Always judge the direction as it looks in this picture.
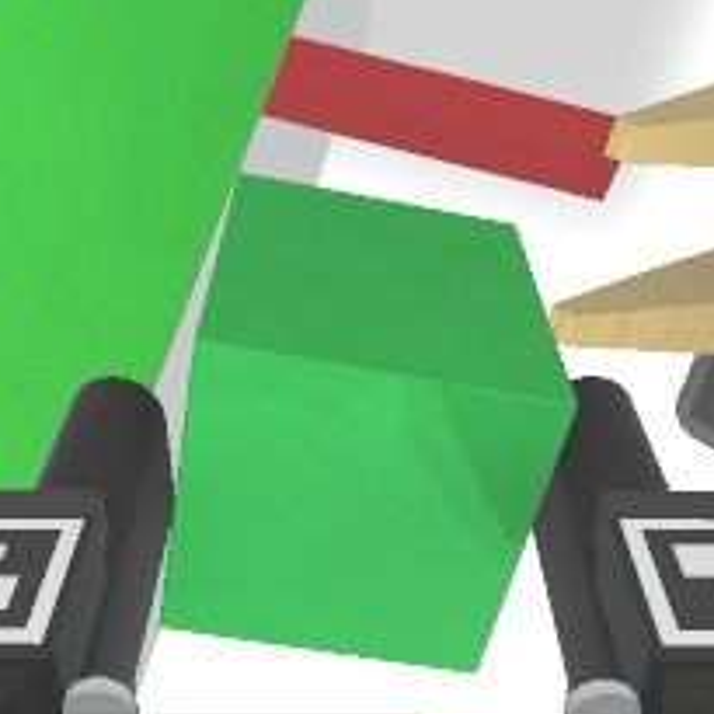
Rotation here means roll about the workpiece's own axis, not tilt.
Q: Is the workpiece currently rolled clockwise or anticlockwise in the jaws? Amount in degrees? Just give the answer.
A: Clockwise, 11°
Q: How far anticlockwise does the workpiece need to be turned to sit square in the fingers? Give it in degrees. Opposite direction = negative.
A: 11
